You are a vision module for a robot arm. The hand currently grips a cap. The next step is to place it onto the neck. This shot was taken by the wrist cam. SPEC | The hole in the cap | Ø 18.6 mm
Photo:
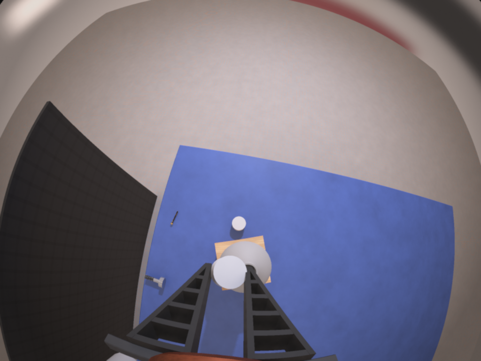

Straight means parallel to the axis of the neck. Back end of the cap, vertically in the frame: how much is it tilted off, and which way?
8°, up
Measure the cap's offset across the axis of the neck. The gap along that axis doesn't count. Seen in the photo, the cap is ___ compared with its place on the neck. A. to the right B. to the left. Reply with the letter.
B
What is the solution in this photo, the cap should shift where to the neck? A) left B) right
B
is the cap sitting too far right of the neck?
no
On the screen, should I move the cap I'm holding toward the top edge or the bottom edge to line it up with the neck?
bottom
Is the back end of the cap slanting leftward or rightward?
It slants rightward.
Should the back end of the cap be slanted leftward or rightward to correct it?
It should be slanted leftward.
